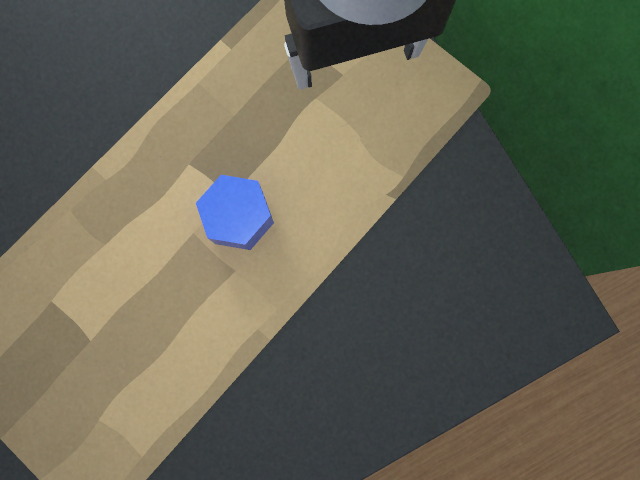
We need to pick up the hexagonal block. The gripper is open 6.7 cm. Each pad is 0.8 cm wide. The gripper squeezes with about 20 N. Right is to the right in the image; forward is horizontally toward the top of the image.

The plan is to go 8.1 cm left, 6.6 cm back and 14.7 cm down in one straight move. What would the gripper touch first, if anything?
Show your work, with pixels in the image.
Path of the gripper's tip: [357, 68] to [262, 213]
Height above the table: 18.9 cm to 4.1 cm
Nothing is in the way.
Answer: Nothing
